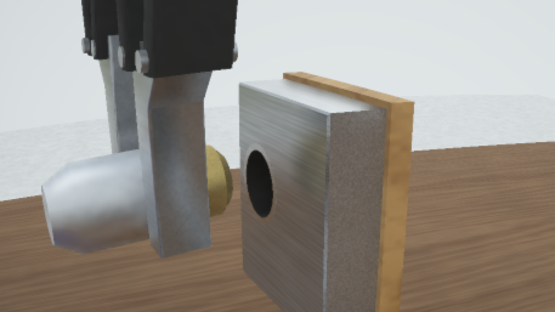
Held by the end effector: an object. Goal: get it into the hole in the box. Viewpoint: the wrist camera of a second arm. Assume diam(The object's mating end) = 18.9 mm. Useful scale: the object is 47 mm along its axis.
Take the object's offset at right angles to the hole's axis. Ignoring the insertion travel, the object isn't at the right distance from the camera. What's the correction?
Move it farther from the camera.

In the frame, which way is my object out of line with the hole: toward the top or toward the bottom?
top

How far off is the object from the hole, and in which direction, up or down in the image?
3.0 mm up

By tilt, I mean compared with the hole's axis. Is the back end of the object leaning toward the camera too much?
Yes

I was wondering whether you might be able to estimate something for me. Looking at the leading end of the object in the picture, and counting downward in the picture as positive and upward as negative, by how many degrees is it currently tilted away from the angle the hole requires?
-3°
